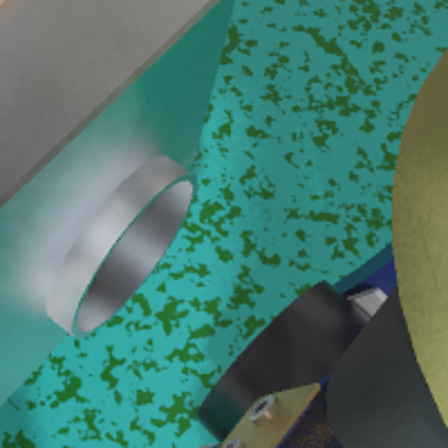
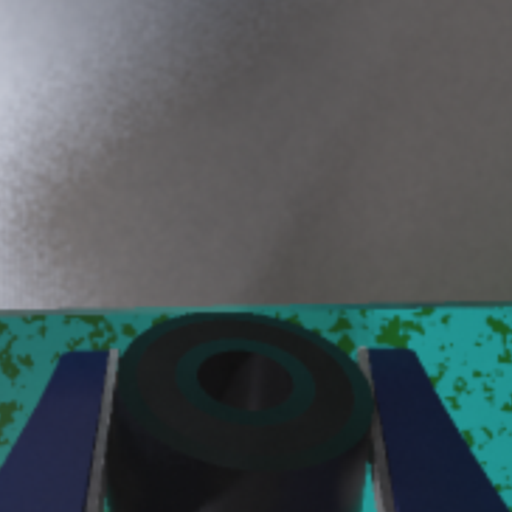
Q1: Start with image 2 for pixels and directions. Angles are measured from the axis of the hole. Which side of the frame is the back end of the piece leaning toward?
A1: Left

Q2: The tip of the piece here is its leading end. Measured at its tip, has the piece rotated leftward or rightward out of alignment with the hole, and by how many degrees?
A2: Rightward, 6°

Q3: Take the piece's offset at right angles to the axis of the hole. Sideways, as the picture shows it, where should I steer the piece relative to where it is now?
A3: Further left

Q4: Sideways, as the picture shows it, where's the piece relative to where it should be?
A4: Too far right

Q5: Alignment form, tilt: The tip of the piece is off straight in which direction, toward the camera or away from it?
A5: The tip is off straight by 2° toward the camera.

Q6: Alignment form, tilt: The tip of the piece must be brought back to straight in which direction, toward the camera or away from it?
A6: The tip must be brought back 2° away from the camera.
